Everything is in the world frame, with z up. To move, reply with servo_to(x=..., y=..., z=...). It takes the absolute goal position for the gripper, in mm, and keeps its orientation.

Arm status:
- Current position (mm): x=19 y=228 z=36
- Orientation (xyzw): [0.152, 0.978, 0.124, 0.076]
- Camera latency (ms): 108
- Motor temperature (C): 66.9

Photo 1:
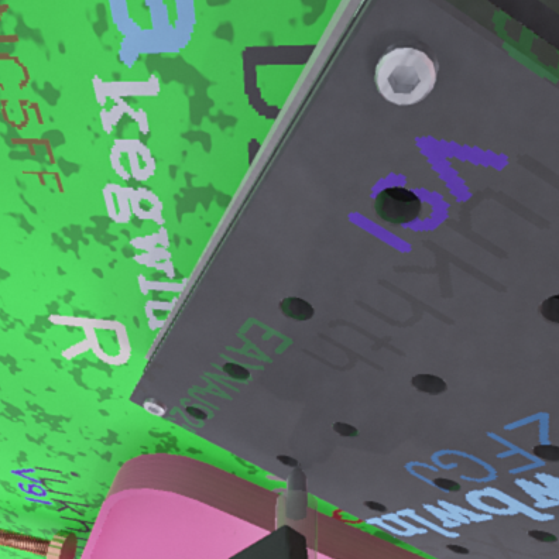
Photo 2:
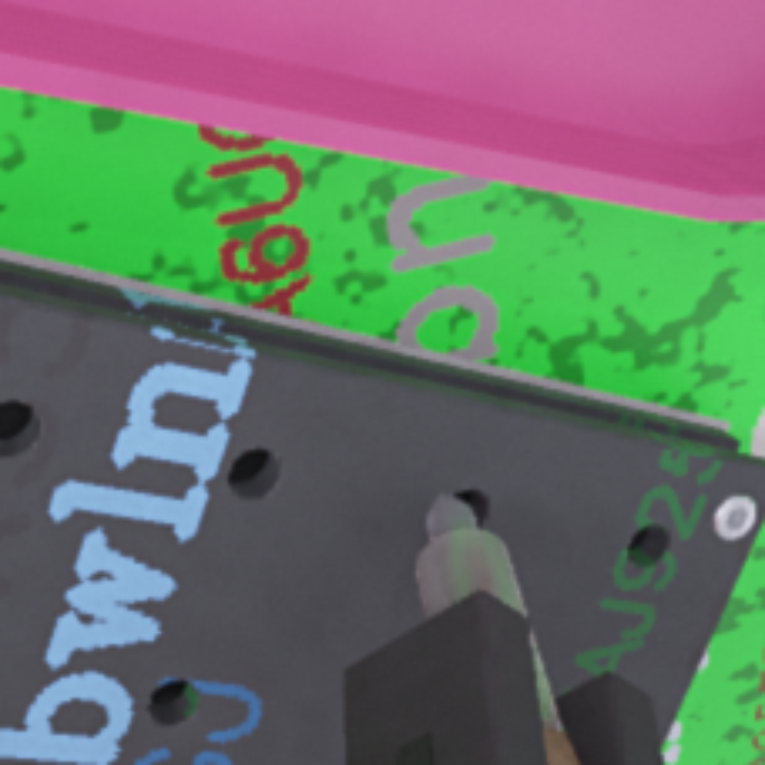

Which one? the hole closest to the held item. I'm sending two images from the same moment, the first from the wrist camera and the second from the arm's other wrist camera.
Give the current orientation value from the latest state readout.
[0.152, 0.978, 0.124, 0.076]
